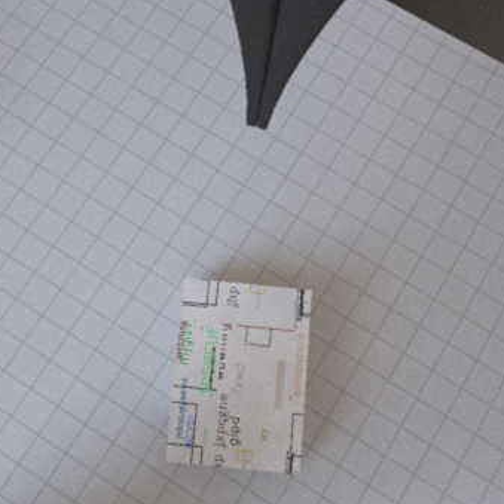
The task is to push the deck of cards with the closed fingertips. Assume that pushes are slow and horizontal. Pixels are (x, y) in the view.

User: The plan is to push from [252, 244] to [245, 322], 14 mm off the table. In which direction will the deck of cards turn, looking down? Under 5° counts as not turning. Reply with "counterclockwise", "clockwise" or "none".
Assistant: none
